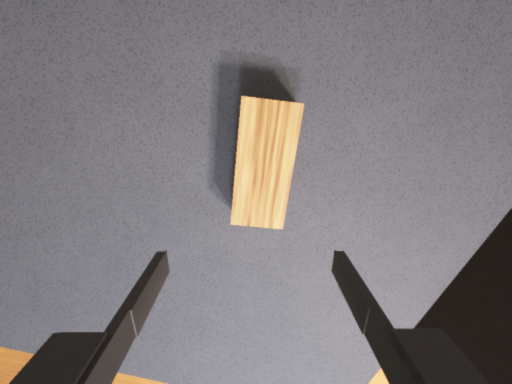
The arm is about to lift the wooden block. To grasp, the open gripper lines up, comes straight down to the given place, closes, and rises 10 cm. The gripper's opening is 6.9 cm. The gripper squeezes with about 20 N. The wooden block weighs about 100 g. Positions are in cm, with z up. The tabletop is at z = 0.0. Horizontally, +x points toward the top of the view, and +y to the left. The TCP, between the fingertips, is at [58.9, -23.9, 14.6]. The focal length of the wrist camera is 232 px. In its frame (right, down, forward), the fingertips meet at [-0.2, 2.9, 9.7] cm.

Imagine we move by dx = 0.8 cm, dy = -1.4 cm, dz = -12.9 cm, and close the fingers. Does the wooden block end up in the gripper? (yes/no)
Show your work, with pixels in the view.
Open fingertips: [229, 167] and [303, 168]
Their height above the table: 1.7 cm
Way in: clear.
The fingers overlap it by 1.2 cm from their tips.
Width at the pads: 5.1 cm
Once gripped, the pads press on it about 5° from head-on.
Weight: about 100 g
Center of mass: [263, 165], 0.2 cm horizontally from the middle of where it's gripped
The pads can hold that.
Answer: yes

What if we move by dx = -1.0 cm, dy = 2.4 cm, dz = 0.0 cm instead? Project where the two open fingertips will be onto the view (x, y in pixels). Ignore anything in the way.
[114, 282] and [274, 281]

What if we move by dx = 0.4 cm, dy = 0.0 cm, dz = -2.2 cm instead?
[181, 226] and [319, 226]

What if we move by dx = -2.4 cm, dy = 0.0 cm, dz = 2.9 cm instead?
[148, 376] and [352, 373]

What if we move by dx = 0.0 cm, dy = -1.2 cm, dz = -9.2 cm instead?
[223, 189] and [310, 189]
